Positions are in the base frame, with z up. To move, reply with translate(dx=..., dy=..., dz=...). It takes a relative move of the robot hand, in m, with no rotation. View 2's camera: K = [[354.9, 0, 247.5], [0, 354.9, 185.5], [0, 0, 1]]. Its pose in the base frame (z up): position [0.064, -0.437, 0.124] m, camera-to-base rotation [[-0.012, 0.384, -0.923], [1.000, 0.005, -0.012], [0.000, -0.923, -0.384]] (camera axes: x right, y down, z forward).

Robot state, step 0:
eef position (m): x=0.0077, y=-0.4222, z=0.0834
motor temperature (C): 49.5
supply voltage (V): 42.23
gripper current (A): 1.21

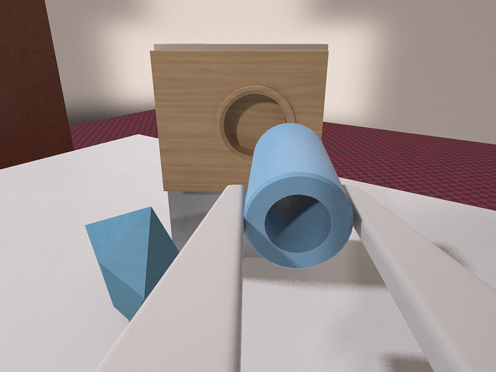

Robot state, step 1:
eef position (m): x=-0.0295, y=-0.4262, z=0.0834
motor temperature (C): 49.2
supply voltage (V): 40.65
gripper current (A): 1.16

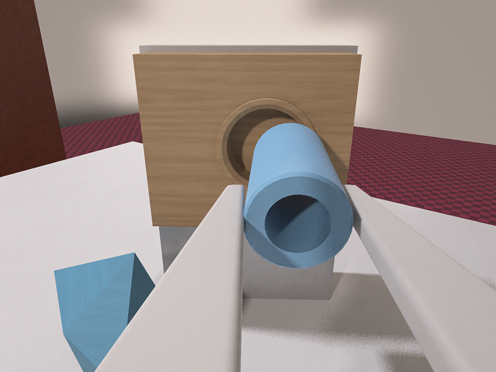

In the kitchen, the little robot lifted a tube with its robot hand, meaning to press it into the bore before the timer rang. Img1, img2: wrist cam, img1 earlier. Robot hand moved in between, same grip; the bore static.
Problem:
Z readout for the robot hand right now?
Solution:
0.0834
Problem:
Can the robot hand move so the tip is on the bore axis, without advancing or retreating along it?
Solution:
translate(dx=-0.0001, dy=-0.0080, dz=0.0009)
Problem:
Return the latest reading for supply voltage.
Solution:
40.65 V
